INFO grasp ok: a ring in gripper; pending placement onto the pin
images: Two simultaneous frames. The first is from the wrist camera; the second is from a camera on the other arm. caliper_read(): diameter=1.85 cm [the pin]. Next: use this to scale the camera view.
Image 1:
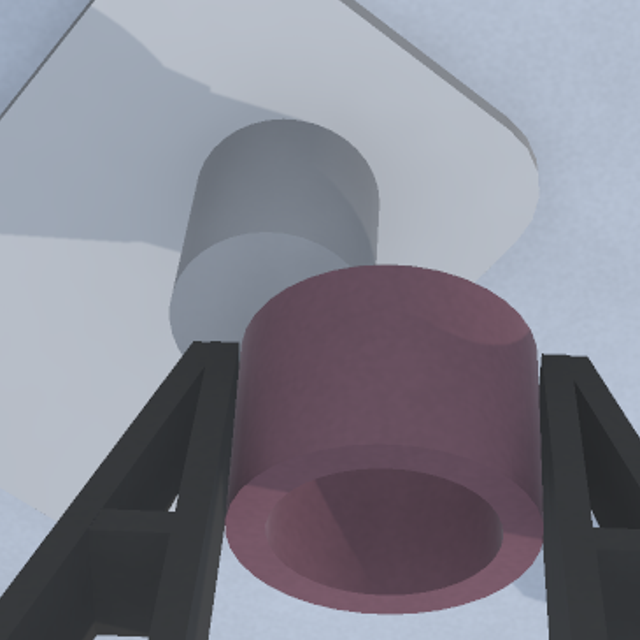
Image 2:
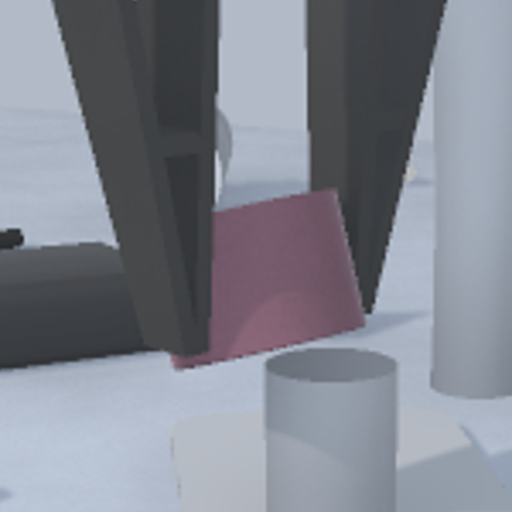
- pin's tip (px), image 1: (271, 320)
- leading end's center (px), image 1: (389, 358)
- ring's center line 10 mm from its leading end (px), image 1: (386, 451)
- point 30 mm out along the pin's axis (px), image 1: (241, 536)
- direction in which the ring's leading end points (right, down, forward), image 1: [0.02, -0.78, 0.63]
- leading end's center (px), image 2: (270, 348)
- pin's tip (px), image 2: (331, 364)
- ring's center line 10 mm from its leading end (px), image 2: (253, 274)
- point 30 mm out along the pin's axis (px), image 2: (331, 145)
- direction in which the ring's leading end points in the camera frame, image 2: [0.22, 0.97, 0.09]
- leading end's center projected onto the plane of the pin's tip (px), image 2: (270, 378)
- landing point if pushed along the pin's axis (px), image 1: (390, 332)
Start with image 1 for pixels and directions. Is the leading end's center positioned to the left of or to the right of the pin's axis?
right
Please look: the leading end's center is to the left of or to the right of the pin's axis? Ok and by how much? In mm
11 mm right
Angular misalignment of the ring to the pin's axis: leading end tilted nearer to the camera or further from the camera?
nearer
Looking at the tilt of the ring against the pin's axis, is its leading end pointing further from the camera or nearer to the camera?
nearer
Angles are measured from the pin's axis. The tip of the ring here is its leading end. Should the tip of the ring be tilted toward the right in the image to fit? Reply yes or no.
yes
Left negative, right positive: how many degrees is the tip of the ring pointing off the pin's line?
-2°
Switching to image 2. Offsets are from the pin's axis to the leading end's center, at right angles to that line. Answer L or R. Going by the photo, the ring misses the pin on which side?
L
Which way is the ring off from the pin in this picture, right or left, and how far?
Left, 8 mm
